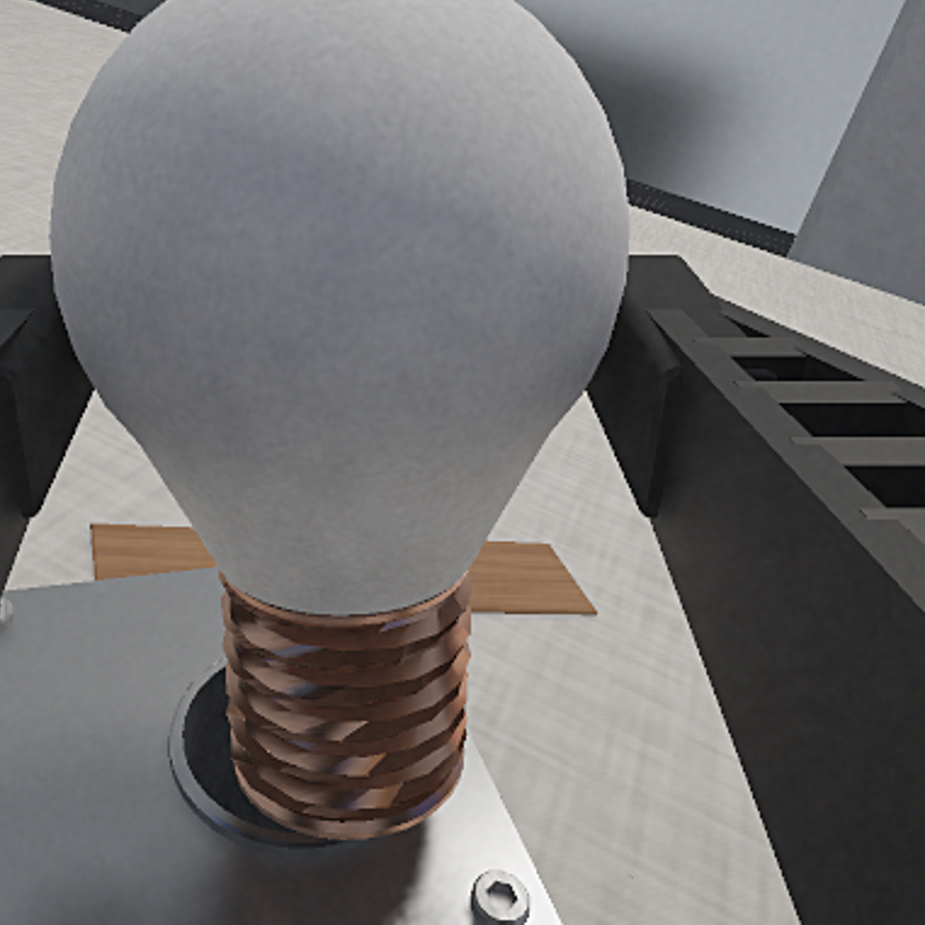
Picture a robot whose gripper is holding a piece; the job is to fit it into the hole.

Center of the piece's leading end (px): [349, 755]
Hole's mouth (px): [298, 730]
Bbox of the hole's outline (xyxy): [182, 647, 412, 832]
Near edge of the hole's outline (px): [284, 832]
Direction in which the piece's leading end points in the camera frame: [0.02, 0.95, 0.30]
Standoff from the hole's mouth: 4 mm
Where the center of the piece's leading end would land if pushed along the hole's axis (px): [345, 783]
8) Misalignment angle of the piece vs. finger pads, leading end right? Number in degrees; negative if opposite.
1
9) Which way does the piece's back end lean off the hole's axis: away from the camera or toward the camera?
Away
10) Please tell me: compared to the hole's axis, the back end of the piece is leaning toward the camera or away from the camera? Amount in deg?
9° away
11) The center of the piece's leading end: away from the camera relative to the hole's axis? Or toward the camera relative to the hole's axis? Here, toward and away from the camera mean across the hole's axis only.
Toward
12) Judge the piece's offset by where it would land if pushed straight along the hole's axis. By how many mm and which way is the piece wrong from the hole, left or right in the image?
6 mm right
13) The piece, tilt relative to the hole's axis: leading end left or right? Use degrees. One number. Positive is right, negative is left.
7
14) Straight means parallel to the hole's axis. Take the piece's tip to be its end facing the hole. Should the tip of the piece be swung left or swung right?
It should be swung left.
